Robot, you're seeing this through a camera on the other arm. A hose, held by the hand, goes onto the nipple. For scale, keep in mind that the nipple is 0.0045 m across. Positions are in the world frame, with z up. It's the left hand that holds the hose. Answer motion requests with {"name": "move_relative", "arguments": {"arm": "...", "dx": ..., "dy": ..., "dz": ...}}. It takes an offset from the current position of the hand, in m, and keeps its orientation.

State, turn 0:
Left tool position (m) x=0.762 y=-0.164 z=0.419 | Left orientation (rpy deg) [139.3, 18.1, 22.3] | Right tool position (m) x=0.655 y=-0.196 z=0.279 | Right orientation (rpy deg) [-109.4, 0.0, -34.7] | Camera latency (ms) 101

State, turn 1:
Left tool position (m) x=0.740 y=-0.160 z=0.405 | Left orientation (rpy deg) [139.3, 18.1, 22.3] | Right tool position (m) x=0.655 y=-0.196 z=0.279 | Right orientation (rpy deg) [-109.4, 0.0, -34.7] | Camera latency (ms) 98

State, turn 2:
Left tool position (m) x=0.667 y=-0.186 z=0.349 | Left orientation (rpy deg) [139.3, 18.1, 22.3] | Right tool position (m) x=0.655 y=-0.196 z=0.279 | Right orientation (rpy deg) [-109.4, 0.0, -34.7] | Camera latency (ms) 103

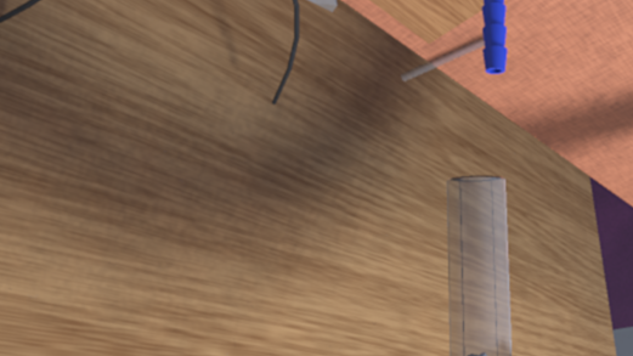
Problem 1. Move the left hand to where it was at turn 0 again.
{"name": "move_relative", "arguments": {"arm": "left", "dx": 0.095, "dy": 0.022, "dz": 0.070}}
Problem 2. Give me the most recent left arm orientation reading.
[139.3, 18.1, 22.3]
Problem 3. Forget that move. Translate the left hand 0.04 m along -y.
{"name": "move_relative", "arguments": {"arm": "left", "dx": 0.000, "dy": -0.040, "dz": 0.000}}
